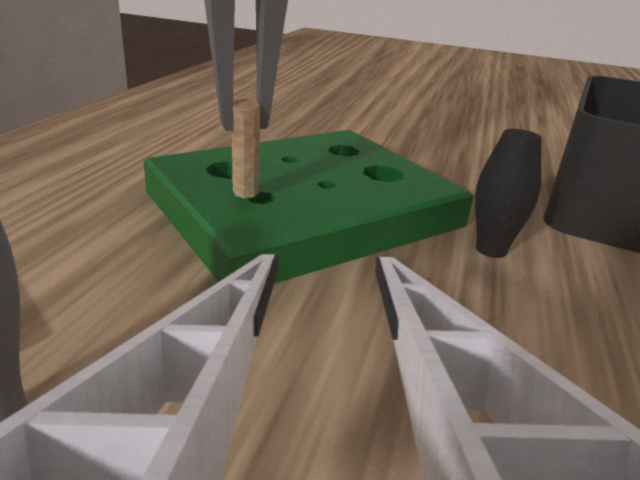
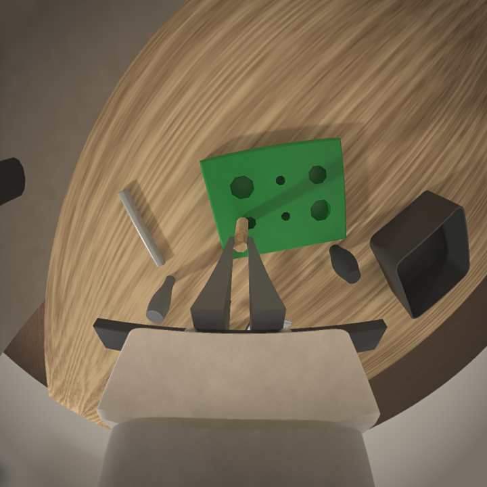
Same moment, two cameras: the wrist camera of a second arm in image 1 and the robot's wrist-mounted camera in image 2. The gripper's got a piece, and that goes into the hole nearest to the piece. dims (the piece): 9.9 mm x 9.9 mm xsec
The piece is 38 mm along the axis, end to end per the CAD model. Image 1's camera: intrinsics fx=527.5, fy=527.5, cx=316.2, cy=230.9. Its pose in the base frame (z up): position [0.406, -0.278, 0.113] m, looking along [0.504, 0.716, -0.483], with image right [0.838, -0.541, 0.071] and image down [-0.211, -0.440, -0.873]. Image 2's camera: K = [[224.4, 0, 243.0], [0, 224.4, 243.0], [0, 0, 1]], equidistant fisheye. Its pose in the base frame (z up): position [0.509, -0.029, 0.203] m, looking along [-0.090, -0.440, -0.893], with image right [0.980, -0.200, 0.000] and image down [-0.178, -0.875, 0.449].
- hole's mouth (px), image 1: [261, 197]
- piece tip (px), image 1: [245, 192]
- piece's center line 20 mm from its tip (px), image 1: [245, 148]
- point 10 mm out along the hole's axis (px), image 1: [261, 175]
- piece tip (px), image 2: [242, 222]
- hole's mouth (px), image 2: [249, 223]
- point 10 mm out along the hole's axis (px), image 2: [249, 227]
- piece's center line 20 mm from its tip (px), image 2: [241, 234]
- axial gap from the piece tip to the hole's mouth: 2.5 mm
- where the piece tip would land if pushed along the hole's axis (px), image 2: [242, 221]
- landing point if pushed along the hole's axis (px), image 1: [245, 197]
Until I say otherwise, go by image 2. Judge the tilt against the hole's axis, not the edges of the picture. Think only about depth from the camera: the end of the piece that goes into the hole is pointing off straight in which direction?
Toward the camera
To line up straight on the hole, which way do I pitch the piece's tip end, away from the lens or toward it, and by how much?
Away from the lens, 6°
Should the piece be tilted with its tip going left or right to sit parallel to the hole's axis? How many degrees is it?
2 deg left
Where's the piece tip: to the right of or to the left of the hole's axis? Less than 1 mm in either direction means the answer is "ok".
left
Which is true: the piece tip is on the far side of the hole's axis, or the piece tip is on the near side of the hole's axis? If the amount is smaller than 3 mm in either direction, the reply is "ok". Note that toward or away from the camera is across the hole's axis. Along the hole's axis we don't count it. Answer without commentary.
ok
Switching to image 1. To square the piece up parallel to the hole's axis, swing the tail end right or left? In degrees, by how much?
0 deg
